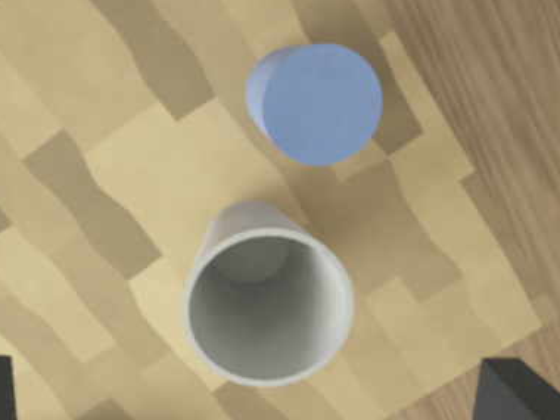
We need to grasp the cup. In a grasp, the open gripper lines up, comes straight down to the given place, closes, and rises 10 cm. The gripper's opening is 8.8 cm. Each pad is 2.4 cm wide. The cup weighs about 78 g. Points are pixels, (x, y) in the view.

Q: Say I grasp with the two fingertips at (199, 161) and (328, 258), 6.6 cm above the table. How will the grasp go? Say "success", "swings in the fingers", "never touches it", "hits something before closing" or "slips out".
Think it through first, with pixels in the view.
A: Way in: a finger hits the cup at (342, 286).
Answer: hits something before closing
